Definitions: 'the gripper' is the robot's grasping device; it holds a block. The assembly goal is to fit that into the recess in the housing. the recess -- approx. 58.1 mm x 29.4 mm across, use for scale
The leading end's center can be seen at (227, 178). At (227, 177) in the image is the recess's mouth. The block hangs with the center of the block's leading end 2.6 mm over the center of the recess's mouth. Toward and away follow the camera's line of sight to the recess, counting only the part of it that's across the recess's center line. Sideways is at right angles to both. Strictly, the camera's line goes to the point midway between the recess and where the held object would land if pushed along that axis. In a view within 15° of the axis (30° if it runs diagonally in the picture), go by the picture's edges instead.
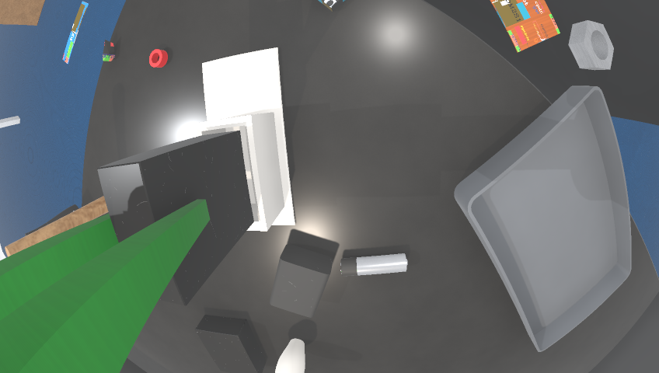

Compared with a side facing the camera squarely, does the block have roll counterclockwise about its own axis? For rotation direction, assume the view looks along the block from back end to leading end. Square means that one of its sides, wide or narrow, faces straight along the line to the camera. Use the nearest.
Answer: no

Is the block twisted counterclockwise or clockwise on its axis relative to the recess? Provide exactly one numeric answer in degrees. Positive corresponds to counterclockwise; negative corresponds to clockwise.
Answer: 0.0

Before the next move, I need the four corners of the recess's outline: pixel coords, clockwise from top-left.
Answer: (199, 131), (243, 125), (257, 222), (216, 222)

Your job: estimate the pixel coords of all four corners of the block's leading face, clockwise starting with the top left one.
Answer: (203, 135), (239, 131), (253, 220), (218, 220)

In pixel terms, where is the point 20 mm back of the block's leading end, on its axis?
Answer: (210, 189)

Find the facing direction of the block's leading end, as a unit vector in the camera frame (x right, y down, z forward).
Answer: [0.10, -0.30, 0.95]

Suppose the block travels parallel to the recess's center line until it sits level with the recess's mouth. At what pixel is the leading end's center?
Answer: (229, 177)
